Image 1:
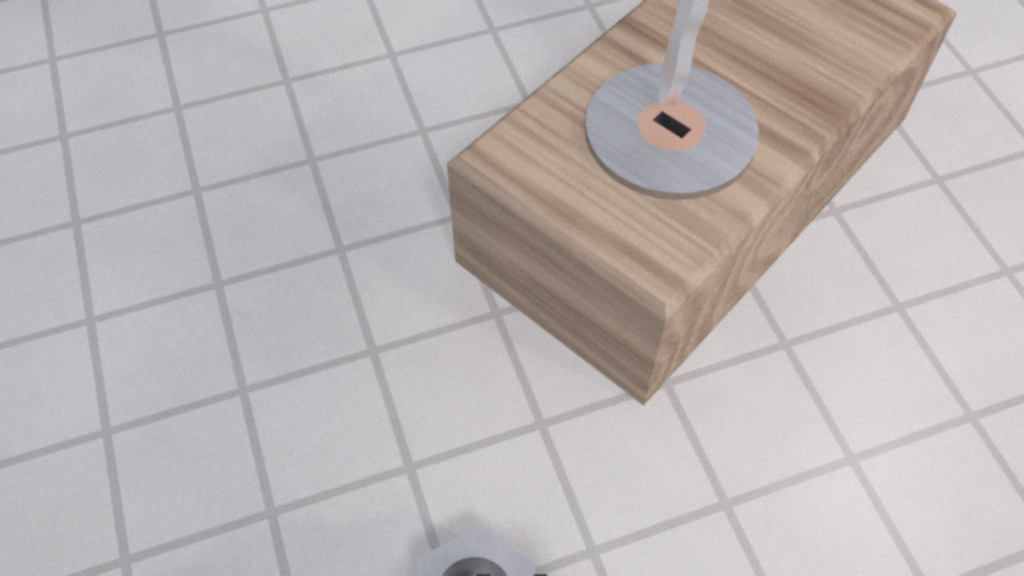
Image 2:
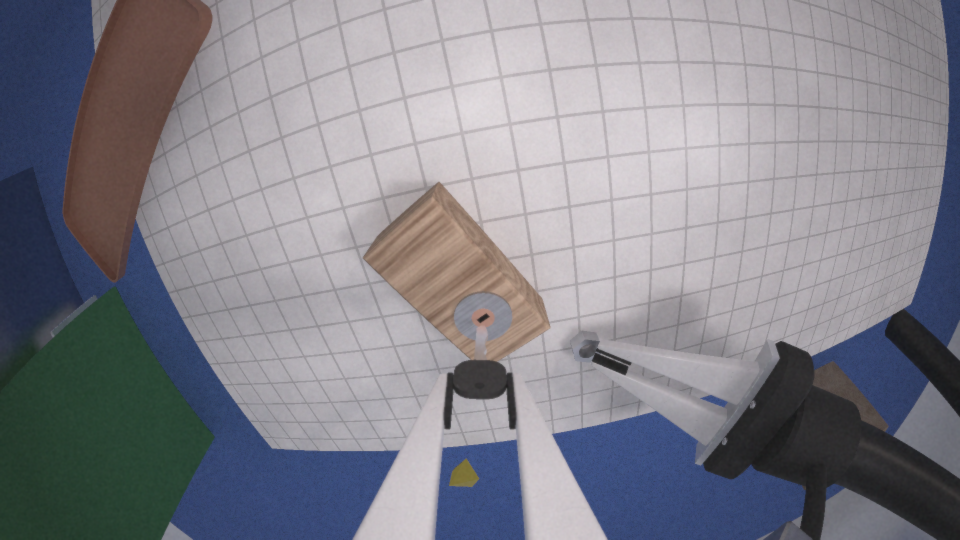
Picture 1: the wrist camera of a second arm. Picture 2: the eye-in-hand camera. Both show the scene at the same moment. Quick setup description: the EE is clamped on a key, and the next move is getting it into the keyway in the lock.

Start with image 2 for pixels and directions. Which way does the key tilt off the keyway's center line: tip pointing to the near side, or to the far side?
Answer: far side

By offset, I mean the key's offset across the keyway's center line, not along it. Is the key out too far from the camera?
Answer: Yes

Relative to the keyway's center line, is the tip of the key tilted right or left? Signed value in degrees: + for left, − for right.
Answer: -2

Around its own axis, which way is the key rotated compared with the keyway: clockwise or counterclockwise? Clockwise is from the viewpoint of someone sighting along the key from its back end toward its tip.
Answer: clockwise

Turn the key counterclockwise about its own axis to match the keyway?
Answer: yes
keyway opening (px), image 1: [671, 124]
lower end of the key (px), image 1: [667, 101]
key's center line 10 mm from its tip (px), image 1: [679, 57]
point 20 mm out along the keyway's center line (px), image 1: [688, 41]
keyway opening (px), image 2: [483, 318]
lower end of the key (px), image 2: [482, 327]
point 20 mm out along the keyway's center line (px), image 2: [483, 341]
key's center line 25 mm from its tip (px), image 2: [481, 355]
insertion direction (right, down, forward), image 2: [0.00, -0.45, 0.89]
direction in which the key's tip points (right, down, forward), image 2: [0.03, -0.37, 0.93]
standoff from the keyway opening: 6 mm
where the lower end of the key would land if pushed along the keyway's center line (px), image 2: [482, 320]
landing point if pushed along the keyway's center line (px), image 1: [662, 125]
